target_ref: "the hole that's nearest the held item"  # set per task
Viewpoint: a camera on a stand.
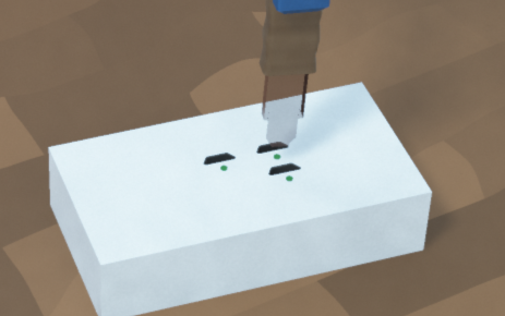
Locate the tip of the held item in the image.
(279, 145)
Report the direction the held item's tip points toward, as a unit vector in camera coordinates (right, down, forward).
[-0.02, 0.78, 0.63]
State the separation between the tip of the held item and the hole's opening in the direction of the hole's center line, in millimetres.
7.4 mm
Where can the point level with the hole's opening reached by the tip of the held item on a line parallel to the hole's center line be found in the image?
(277, 165)
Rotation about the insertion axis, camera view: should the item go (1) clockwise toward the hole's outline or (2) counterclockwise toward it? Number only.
2
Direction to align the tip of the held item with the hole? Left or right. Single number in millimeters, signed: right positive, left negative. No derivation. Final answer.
1.7
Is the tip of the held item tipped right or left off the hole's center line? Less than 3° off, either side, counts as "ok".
ok
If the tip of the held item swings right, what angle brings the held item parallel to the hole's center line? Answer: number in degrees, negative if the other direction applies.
2
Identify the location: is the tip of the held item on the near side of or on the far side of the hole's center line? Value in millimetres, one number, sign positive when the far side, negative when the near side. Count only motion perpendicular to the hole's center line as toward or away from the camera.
1.2
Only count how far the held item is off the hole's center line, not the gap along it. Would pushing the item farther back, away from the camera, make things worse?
Yes
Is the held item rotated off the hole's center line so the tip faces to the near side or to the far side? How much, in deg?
near side, 5°
